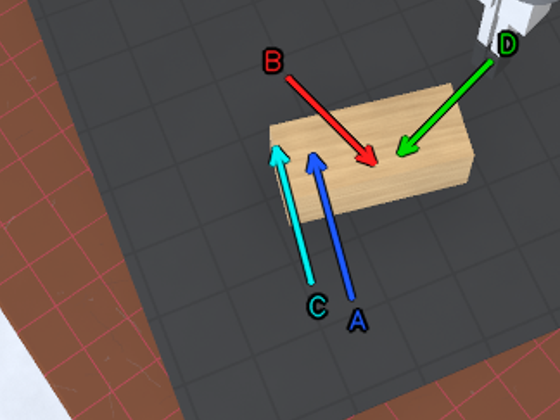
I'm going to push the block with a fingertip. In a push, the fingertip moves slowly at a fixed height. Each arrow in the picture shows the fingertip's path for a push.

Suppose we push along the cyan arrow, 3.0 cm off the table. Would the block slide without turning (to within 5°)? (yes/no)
no
